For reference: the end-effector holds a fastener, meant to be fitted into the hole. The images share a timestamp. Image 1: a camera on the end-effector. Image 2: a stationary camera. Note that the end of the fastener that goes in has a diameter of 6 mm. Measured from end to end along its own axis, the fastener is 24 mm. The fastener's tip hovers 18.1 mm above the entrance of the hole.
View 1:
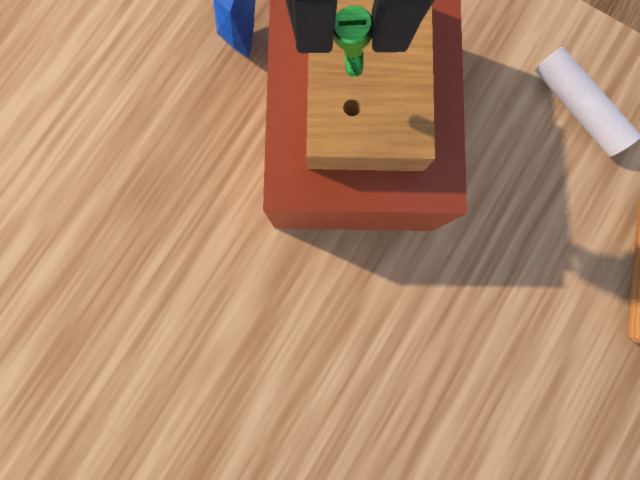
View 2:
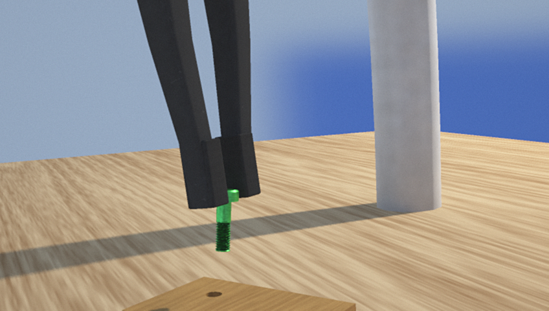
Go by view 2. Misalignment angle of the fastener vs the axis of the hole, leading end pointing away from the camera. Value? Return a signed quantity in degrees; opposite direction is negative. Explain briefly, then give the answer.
Leading end at [222, 250]
10 mm back along its center line: [223, 225]
If it were straight, that would be at [221, 225]
The difference has a component of 0.5 px away from the camera
At about 0.56 px/mm, that's 0.5 / 0.56 = 0.9 mm
Its top leans asin(0.9 / 10) = 5° that way, so its leading end points towards the camera
Answer: -5
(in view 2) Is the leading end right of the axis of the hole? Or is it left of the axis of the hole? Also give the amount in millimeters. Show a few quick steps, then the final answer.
Leading end at [222, 250], hole at [213, 294]
Gap along the axis ≈ 18.1 mm
Pushed straight in, it lands at [225, 295]
Its miss has a component of 11.3 px right
Scale that way ≈ 2.54 px/mm
Offset = 11.3 / 2.54 = 4.4 mm
Answer: right, 4.4 mm
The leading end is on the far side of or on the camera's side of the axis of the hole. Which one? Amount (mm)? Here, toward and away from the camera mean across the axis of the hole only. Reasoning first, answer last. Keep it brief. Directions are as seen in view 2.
View 2: leading end at [222, 250], hole at [213, 294]
View 1: leading end at [354, 69], hole at [352, 107]
Let g be the gap along the axis, d the offset away from view 2's camera, and s the offset to the right in view 2
s ≈ 4.4 mm
In view 2 it looks 16.4 mm out along the axis: 0.95 g + 0.31 d = 16.4
In view 1 it looks 12.1 mm out along the axis: 0.43 g - 0.7 d + 0.57 s = 12.1
Solving: g = 18.1 mm, d = -2.6 mm
Answer: camera's side, 2.6 mm
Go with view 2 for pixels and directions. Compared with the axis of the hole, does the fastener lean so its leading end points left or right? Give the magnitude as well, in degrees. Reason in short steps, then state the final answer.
Leading end at [222, 250]
10 mm back along its center line: [223, 225]
If it were straight, that would be at [221, 225]
The difference has a component of 2.0 px right
At about 2.58 px/mm, that's 2.0 / 2.58 = 0.8 mm
Its top leans asin(0.8 / 10) = 5° that way, so its leading end points left
Answer: left, 5°
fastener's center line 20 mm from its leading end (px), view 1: [352, 31]
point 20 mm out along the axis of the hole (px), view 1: [357, 80]
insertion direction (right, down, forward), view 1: [-0.02, 0.12, 0.99]
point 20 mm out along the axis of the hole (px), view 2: [211, 245]
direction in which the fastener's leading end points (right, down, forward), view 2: [-0.03, 1.00, 0.02]
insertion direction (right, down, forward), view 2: [0.04, 0.99, 0.12]
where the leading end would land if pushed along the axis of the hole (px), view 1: [349, 94]
